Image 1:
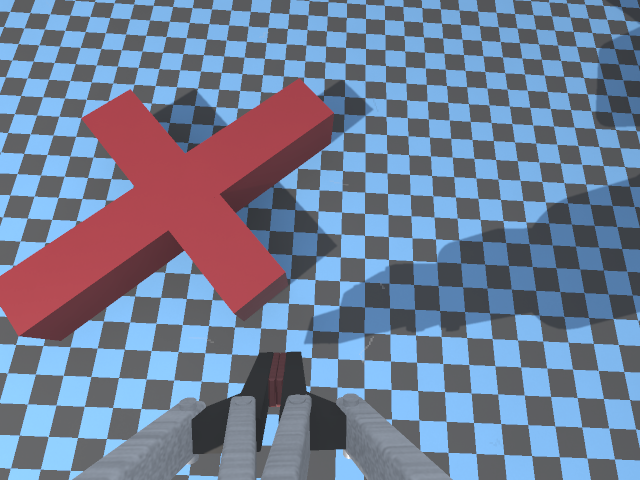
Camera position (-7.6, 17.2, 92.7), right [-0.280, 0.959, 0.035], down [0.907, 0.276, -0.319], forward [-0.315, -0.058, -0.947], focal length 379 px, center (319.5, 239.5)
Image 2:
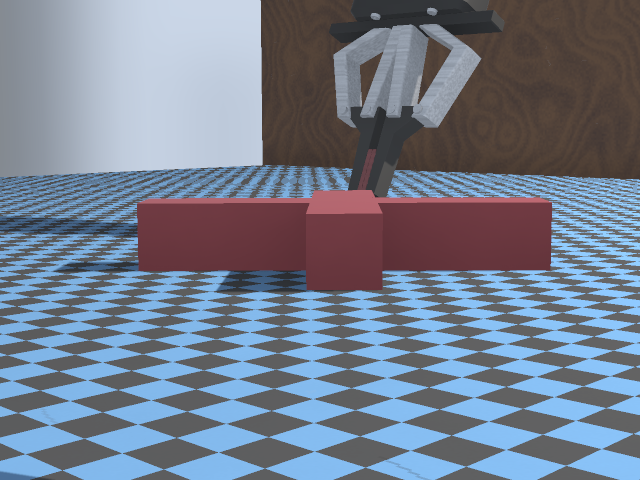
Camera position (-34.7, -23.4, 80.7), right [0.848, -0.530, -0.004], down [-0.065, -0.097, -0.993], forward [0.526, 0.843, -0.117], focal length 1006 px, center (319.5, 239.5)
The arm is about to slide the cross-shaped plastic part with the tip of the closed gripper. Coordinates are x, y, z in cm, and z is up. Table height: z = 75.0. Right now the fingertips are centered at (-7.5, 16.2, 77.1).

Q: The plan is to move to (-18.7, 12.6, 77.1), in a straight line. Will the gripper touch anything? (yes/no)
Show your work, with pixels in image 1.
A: Path of the gripper's tip: (280, 364) to (282, 110)
Height above the table: 2.1 cm to 2.1 cm
After 2.4 cm, a finger hits the cross-shaped plastic part at (261, 292).
Answer: yes
